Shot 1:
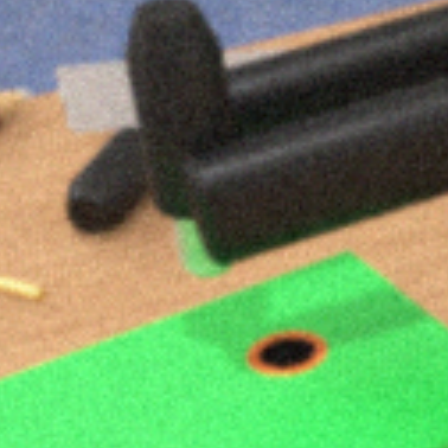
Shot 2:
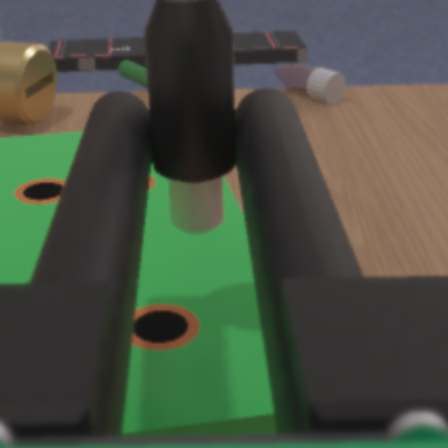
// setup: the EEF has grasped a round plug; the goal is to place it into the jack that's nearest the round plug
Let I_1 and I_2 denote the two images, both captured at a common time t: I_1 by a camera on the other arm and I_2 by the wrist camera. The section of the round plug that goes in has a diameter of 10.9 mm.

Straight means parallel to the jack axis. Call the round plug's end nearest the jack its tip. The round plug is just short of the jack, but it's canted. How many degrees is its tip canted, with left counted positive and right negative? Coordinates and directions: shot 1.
+2°
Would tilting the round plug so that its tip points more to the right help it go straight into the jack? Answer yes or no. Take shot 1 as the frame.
yes
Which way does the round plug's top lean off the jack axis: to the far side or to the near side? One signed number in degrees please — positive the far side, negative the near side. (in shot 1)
-1
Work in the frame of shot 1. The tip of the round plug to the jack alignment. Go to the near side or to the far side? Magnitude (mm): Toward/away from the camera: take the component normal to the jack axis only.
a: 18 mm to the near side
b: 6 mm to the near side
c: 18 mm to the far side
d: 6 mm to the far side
b
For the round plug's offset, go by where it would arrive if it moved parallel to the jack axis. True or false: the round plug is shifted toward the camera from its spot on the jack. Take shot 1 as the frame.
False
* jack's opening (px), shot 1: [287, 353]
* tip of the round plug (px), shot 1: [210, 266]
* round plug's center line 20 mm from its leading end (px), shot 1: [193, 167]
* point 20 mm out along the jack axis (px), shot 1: [270, 259]
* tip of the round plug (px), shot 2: [197, 225]
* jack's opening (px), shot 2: [160, 326]
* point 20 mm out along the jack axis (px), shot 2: [156, 237]
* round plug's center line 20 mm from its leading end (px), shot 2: [193, 135]
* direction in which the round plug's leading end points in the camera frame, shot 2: [0.05, 0.93, 0.36]
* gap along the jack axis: 17 mm
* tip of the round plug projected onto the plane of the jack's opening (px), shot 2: [199, 298]
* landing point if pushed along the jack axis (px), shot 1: [227, 347]
